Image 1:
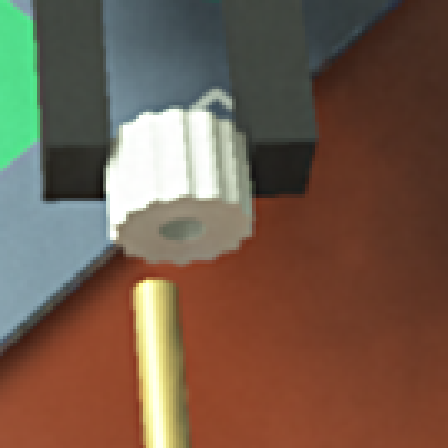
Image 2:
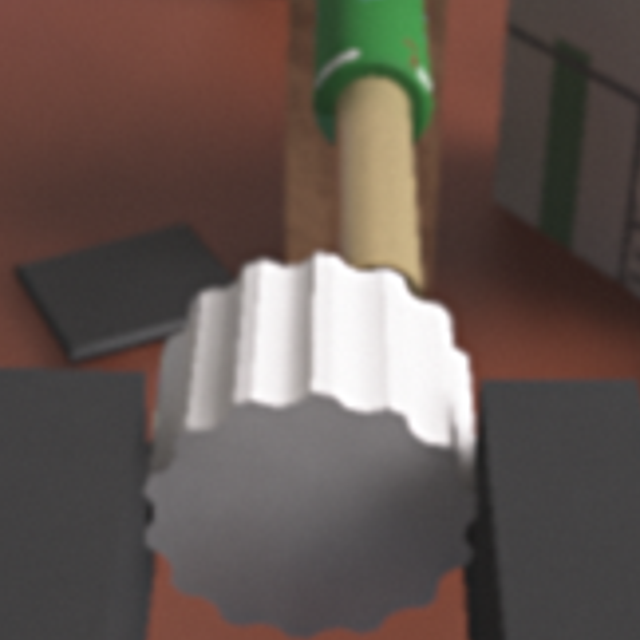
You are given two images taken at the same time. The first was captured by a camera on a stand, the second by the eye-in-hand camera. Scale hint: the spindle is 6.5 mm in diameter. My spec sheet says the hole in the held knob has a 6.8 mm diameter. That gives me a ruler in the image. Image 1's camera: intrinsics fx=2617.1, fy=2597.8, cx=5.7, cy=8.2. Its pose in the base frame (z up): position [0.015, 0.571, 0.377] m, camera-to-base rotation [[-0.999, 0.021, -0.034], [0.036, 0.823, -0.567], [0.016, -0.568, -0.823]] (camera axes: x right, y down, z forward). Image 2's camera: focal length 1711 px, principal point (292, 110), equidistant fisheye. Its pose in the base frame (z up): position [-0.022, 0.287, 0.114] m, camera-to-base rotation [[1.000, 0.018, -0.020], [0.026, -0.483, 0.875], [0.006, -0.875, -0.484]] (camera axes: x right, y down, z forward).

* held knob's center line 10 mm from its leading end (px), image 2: (311, 477)
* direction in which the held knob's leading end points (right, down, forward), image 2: [0.02, -0.48, 0.88]
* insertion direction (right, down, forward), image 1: [0.04, 0.82, -0.57]
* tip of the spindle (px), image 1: (156, 291)
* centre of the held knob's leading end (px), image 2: (313, 382)
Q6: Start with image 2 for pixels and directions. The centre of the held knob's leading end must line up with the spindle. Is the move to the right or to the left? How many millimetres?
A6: right, 4.6 mm
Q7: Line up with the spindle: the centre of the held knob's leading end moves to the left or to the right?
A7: right
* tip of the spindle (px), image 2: (377, 300)
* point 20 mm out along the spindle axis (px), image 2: (382, 479)
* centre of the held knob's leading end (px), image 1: (182, 230)
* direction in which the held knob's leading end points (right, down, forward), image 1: [0.04, 0.82, -0.57]
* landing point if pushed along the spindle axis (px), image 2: (316, 298)
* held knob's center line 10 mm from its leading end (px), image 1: (177, 172)
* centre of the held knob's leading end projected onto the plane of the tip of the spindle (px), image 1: (187, 290)
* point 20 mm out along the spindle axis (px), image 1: (147, 173)
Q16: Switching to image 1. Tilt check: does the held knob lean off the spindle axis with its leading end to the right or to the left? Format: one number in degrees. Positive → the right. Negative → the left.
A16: 0
